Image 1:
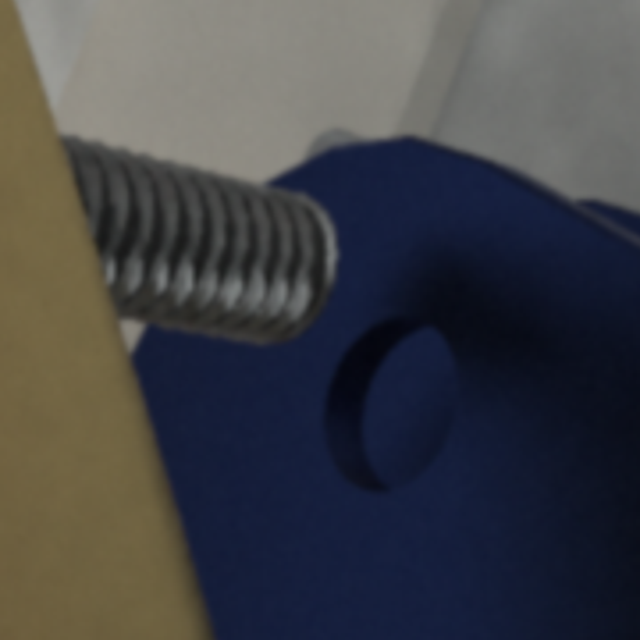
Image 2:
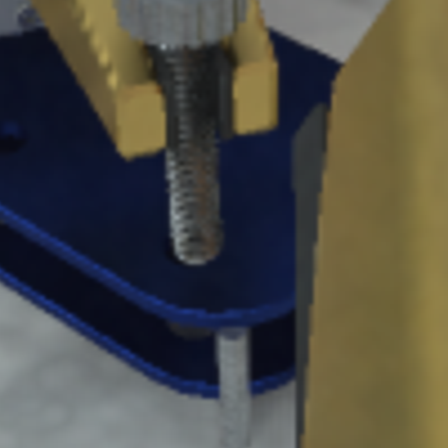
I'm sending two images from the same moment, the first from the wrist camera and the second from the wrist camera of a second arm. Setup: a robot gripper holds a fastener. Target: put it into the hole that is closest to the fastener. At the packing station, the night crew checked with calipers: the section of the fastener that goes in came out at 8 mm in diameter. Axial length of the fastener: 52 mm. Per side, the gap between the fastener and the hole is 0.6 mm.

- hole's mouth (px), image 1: [388, 404]
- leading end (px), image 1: [286, 270]
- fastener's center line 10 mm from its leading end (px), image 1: [140, 238]
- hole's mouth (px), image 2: [190, 246]
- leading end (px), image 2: [197, 248]
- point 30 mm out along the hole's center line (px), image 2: [181, 106]
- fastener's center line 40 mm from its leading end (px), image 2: [184, 41]
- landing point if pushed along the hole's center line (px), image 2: [199, 274]
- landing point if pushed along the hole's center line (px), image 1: [363, 290]

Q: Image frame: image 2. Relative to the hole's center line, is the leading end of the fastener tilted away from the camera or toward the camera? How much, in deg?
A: toward, 2.6°

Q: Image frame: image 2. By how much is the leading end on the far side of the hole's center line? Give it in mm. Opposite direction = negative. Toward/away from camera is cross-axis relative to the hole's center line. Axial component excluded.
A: -6.6

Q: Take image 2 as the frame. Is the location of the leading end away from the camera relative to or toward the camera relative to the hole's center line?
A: toward
